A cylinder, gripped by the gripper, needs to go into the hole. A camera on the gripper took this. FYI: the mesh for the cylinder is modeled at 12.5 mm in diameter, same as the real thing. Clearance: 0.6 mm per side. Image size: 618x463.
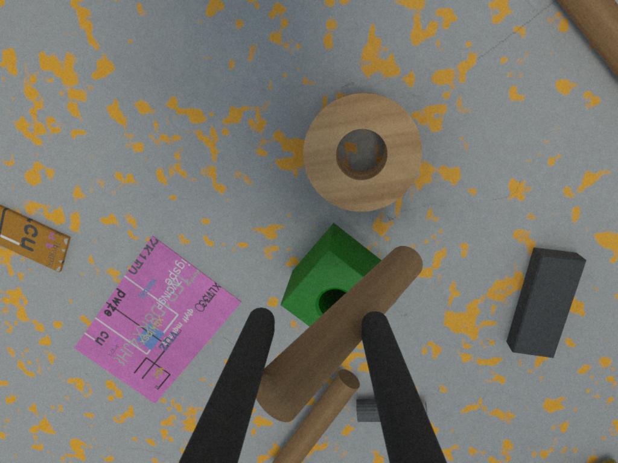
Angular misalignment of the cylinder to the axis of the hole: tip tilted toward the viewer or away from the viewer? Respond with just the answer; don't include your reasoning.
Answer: toward

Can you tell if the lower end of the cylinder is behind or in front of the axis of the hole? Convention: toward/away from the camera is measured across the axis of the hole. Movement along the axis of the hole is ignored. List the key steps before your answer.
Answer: Tip at (405, 262), hole at (335, 305)
Gap along the axis ≈ 7.9 mm
Pushed straight in, it lands at (403, 253)
Its miss has a component of 49.4 px toward the viewer
Scale that way ≈ 2.35 px/mm
Offset = 49.4 / 2.35 = 21.0 mm
Final answer: in front

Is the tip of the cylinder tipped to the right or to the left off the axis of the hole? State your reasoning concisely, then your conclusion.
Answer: Tip at (405, 262)
50 mm back along its center line: (333, 336)
If it were straight, that would be at (427, 340)
The difference has a component of 92.9 px to the left
At about 3.91 px/mm, that's 92.9 / 3.91 = 23.8 mm
Its tail end leans asin(23.8 / 50) = 28° that way, so its tip points to the right
Final answer: right
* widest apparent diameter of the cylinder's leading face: 36 px
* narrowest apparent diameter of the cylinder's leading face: 29 px
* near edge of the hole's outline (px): (334, 290)
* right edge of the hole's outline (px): (352, 305)
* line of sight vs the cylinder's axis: 34°
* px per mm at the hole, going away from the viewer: 2.2
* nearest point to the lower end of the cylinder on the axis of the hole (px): (334, 315)
